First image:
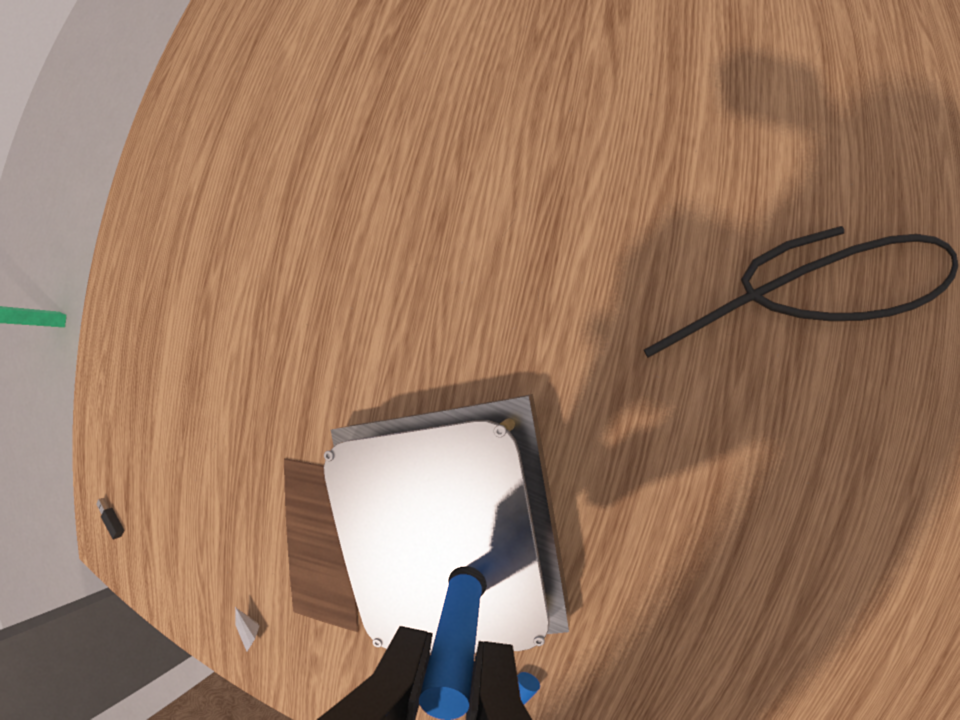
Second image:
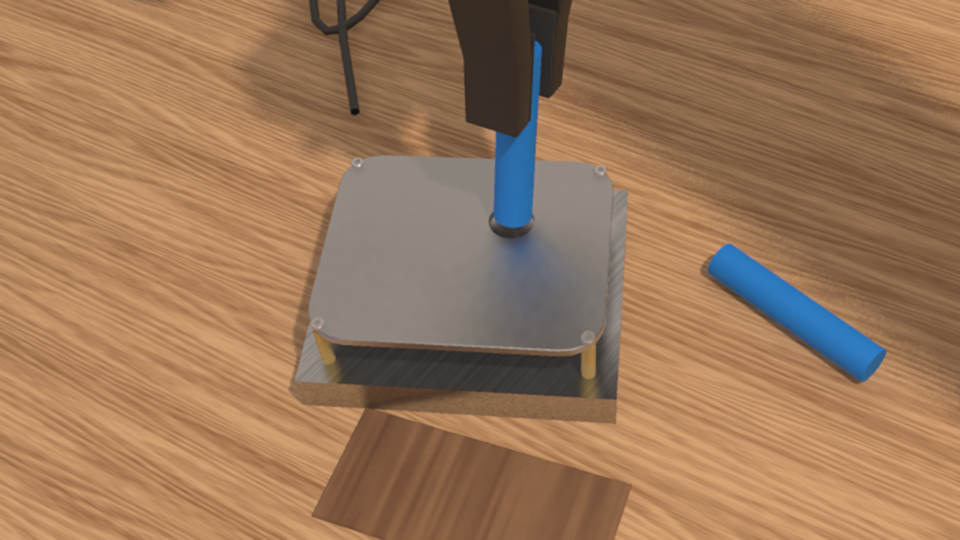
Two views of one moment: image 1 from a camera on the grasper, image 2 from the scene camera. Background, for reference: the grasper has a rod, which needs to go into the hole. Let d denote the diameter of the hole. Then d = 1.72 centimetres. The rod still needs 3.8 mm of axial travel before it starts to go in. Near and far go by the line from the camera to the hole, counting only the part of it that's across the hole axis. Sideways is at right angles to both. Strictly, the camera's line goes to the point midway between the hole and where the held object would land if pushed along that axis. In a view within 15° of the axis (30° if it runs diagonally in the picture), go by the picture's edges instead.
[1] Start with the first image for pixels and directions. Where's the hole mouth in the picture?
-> (467, 583)
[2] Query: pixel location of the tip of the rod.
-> (464, 588)
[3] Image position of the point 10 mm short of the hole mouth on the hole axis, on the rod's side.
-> (460, 594)
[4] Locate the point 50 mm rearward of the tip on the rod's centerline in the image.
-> (451, 661)
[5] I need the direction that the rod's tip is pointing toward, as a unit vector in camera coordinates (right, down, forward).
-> [0.04, -0.03, 1.00]
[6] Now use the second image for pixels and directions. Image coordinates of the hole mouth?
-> (511, 220)
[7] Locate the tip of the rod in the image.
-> (512, 214)
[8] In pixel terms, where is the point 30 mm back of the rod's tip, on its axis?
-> (515, 149)
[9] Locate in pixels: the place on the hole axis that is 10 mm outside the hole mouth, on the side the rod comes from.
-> (509, 202)
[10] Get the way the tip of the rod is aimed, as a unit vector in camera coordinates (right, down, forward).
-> [-0.01, 0.74, 0.67]
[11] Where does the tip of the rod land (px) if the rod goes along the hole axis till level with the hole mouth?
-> (513, 221)
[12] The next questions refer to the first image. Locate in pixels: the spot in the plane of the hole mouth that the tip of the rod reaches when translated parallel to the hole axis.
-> (466, 585)
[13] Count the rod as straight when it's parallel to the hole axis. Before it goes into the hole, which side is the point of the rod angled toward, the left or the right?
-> It's angled toward the left.
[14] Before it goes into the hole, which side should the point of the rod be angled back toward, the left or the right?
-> It should be angled back toward the right.
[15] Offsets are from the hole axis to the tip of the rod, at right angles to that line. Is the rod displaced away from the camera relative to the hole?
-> Yes
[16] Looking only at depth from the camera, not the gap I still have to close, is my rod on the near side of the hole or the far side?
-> It's on the far side.
